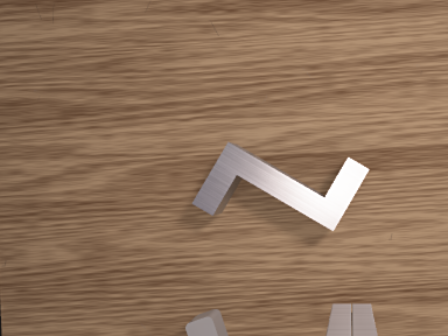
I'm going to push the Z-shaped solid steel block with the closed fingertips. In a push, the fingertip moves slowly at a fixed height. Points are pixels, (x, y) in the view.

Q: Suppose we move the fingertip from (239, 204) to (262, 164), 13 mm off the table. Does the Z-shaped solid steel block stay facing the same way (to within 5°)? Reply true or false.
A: false
